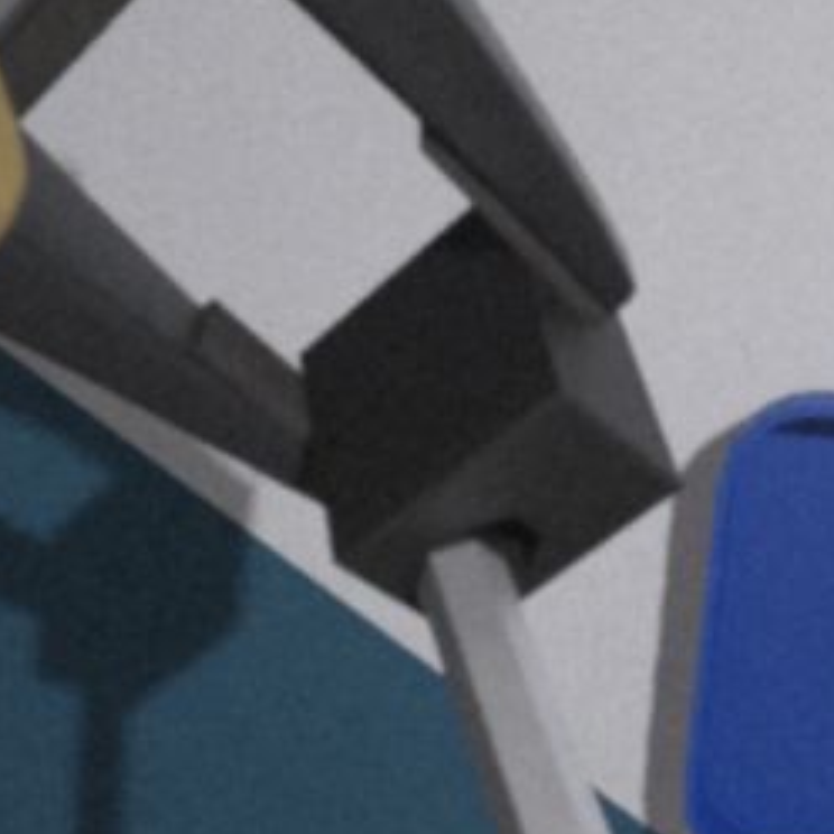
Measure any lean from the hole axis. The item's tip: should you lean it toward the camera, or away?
toward
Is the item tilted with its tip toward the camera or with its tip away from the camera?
It's tilted 2° with its tip away from the camera.
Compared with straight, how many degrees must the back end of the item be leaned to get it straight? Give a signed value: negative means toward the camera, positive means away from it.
+2°
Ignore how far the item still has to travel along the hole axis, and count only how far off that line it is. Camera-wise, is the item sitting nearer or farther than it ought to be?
farther
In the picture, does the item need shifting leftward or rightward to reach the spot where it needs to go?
It needs shifting rightward.
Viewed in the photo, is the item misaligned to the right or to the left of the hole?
Left
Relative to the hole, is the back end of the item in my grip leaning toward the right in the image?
Yes
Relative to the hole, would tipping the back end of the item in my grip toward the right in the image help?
No
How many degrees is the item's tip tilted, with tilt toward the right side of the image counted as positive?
-5°
